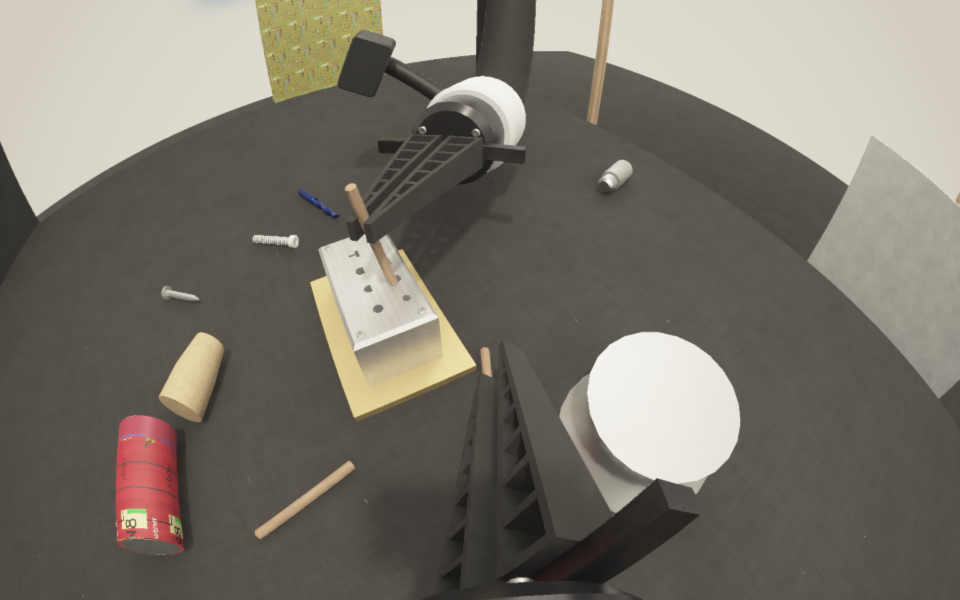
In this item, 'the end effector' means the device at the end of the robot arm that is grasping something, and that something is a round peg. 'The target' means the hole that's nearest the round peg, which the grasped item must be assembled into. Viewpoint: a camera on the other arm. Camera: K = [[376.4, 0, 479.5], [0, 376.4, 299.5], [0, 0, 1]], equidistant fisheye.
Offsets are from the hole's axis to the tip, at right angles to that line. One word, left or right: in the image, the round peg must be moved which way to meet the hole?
right

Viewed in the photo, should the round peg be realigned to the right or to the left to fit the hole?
Right

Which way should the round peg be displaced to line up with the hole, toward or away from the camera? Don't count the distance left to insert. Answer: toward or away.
away

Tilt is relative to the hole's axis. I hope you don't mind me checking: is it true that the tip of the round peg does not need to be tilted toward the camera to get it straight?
No

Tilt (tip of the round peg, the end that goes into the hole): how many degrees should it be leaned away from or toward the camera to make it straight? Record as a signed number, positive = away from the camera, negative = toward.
-4°

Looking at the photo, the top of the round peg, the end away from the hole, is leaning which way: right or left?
left

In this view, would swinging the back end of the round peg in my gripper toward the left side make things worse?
Yes

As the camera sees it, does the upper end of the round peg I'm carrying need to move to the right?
Yes
